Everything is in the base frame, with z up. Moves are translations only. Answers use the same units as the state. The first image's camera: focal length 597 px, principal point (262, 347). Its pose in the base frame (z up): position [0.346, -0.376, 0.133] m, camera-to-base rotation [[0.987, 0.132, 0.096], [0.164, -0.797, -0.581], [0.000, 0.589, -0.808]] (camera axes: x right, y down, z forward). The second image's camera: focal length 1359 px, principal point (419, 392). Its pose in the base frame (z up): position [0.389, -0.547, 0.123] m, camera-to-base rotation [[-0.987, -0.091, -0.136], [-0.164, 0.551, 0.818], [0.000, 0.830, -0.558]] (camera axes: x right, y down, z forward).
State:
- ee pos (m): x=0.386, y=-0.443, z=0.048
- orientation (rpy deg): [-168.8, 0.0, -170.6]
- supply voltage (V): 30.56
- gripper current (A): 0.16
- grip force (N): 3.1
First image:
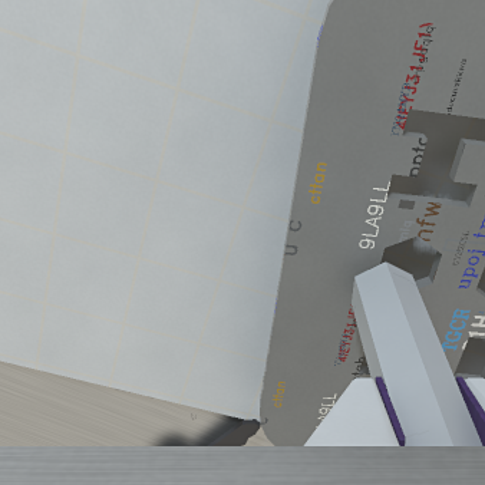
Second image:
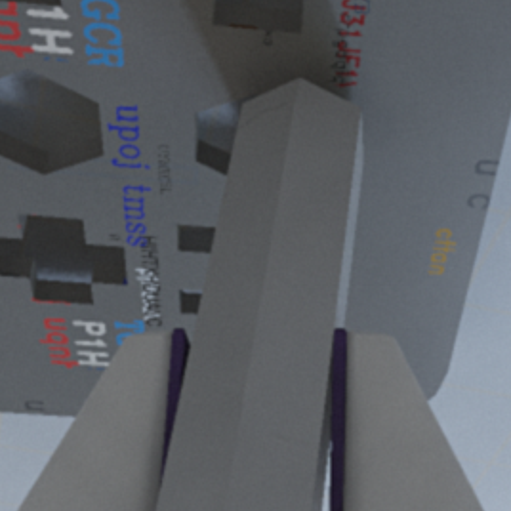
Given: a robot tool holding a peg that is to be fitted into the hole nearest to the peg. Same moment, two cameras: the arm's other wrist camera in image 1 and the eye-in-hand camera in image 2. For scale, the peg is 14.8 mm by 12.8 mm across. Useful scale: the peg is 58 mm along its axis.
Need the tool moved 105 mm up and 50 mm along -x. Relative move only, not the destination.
x=-0.050, y=0.000, z=0.105

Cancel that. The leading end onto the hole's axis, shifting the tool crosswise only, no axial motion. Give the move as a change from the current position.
x=0.005, y=0.005, z=0.000
